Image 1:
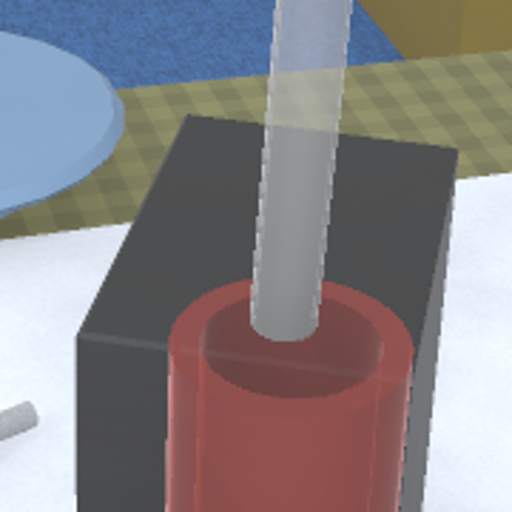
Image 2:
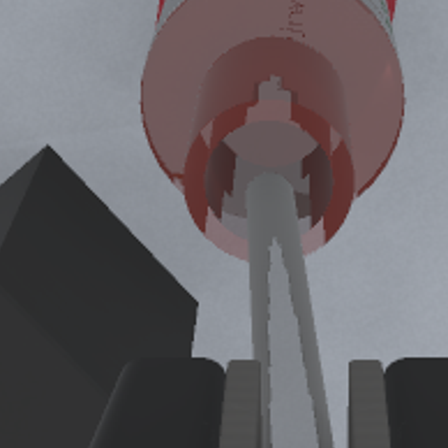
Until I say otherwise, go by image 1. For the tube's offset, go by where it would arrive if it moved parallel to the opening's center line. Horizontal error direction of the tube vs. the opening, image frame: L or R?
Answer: L

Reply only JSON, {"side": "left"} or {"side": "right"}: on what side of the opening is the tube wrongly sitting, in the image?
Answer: {"side": "left"}

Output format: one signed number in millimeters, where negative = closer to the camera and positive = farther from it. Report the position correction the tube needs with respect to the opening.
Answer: -0.7

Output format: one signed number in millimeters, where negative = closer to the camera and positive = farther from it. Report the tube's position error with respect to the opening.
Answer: 0.7

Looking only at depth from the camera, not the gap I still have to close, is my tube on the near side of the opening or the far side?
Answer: It's on the far side.

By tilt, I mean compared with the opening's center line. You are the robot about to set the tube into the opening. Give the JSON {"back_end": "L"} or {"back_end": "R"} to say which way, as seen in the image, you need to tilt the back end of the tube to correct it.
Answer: {"back_end": "L"}

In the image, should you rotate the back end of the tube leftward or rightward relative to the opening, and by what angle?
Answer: Leftward, 2°

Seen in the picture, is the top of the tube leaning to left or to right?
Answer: right

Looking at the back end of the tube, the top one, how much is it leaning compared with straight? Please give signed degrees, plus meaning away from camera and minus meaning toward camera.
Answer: -5°
